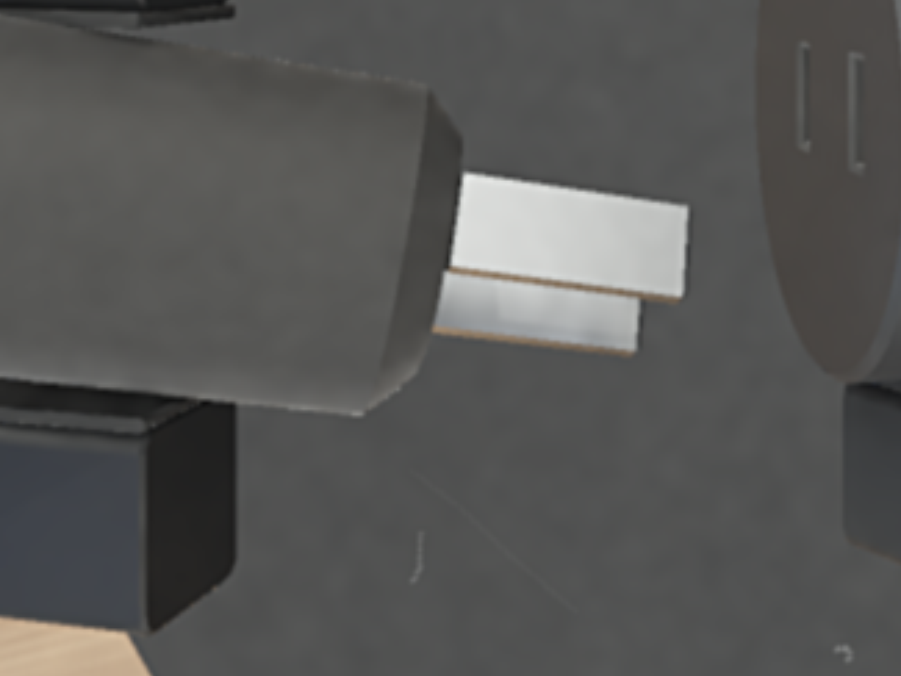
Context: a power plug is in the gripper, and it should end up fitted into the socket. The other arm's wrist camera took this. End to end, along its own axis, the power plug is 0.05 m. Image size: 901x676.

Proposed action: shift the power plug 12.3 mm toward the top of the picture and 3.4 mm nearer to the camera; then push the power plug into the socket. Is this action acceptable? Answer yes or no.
No. Tilt the power plug's tail end 10.6 deg toward the bottom of the picture and 2.0 deg further from the camera, pivoting on its tip. Twist it 30.2 deg clockwise, as seen from its tail end. Then make that move, and slide it straight in.

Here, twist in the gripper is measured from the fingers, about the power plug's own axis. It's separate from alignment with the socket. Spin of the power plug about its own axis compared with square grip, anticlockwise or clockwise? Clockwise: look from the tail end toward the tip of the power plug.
Anticlockwise
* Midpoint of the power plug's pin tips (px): (663, 285)
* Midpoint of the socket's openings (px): (828, 104)
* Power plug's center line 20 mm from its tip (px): (376, 246)
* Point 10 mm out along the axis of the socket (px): (691, 107)
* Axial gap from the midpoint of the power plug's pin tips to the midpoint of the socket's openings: 11.8 mm
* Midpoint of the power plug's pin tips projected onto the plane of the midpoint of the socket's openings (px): (822, 276)
